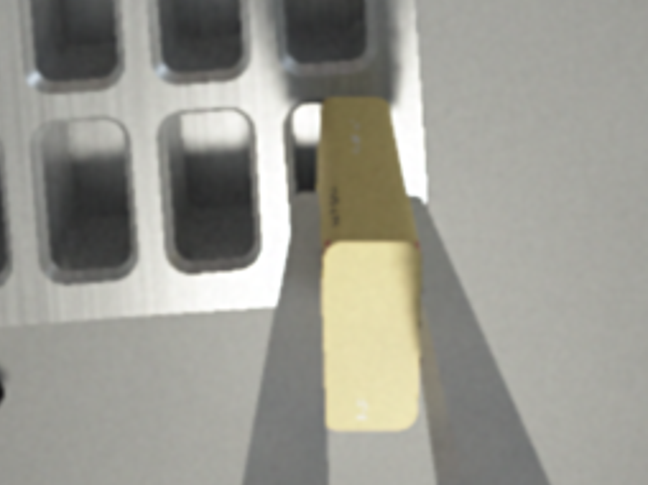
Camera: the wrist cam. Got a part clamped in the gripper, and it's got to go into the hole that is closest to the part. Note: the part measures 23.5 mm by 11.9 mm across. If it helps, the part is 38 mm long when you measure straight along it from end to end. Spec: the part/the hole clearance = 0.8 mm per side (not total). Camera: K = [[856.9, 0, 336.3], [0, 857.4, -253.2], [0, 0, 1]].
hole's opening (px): (335,182)
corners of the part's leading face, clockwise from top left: (319,96), (392,97), (387,236), (315,236)
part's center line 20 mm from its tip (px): (361,243)
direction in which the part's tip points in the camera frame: [-0.03, -0.05, 1.00]
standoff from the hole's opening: 1 mm
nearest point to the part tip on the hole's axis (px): (335,183)
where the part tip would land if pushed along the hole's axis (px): (353,165)
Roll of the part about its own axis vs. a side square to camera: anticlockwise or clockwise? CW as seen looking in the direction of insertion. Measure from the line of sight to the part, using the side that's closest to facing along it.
clockwise
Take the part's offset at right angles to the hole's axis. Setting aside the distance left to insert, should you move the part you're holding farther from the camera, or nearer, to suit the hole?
Farther
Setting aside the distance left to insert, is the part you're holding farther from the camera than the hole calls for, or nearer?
Nearer
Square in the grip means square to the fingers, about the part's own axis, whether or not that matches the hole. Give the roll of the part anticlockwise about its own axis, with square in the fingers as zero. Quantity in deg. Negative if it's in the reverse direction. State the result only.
0
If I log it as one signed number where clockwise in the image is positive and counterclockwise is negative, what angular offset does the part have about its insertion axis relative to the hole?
5°
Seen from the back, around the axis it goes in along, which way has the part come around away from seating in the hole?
Clockwise
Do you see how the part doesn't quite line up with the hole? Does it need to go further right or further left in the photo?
It needs to go further left.
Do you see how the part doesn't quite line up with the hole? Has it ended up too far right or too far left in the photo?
It's ended up too far right.
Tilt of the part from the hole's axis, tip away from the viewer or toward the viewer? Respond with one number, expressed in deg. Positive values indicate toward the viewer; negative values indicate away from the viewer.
0
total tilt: 0 deg
